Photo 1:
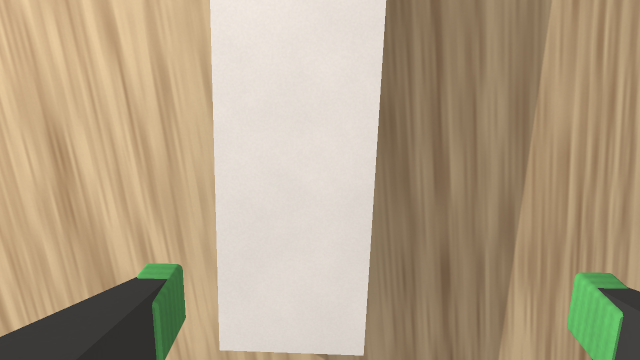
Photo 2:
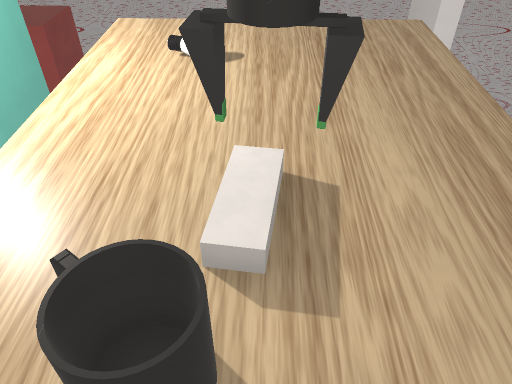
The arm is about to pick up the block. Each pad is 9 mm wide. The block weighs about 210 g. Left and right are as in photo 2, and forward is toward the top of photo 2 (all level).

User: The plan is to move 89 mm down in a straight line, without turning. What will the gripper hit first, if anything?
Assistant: The block
